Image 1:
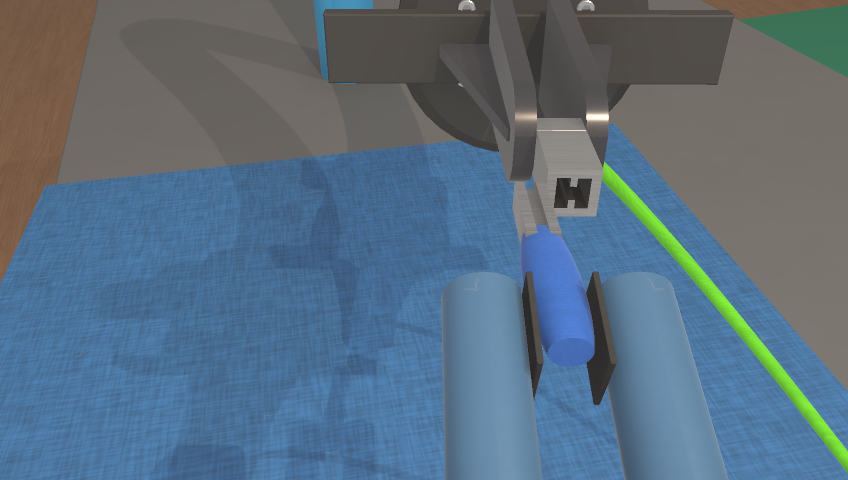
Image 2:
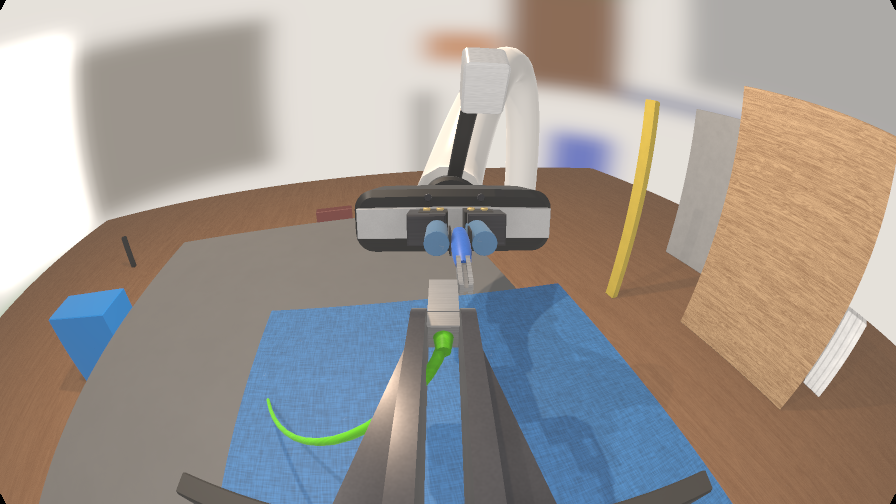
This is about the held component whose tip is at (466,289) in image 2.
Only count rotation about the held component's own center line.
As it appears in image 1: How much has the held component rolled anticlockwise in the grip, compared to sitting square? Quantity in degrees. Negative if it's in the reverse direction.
0
